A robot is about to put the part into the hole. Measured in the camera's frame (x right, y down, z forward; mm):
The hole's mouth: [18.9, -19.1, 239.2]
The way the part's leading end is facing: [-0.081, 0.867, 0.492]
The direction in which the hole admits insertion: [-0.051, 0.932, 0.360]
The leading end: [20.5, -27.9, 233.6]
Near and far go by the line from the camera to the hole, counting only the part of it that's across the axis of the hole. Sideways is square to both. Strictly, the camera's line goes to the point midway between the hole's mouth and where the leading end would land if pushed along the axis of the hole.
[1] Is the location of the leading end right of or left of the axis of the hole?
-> right
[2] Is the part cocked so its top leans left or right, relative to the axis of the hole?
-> right
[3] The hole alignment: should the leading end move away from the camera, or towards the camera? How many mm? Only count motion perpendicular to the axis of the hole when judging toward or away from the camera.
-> away, 1.9 mm
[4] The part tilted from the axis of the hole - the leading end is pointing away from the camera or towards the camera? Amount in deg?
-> away, 8.2°
